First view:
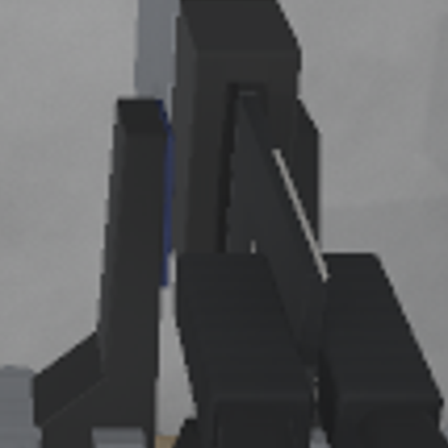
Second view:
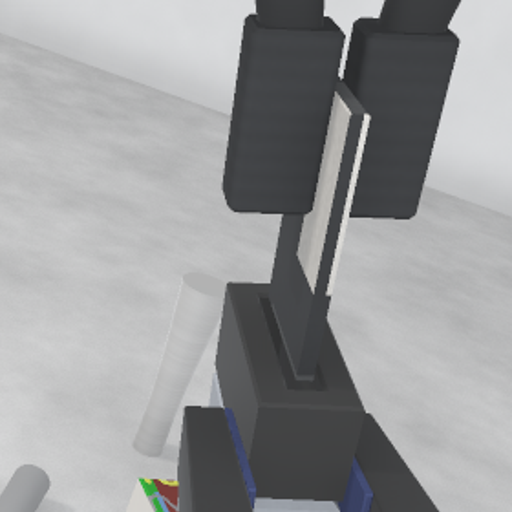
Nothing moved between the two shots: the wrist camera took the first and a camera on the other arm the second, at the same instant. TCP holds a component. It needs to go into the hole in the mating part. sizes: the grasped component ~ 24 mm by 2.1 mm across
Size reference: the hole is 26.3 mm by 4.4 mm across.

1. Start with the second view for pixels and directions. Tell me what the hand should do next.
It's lined up and straight, so guide it straight in.
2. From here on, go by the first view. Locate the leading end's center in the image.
(239, 174)
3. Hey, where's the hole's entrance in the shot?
(240, 174)
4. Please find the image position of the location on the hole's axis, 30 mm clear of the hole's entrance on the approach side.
(302, 359)
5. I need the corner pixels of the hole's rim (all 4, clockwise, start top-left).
(229, 83), (265, 83), (250, 261), (216, 261)
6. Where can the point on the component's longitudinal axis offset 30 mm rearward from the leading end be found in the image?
(302, 359)
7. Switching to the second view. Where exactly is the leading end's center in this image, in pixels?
(288, 336)
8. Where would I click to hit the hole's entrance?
(289, 338)
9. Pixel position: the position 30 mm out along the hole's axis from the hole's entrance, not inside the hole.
(334, 104)
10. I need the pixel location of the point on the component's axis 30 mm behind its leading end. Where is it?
(334, 102)
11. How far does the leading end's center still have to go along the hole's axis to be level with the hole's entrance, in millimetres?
0.2 mm
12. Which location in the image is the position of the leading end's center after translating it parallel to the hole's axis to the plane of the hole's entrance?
(288, 337)
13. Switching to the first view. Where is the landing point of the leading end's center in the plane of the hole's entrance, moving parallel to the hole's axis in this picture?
(239, 173)
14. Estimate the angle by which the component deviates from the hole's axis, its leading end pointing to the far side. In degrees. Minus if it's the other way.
0
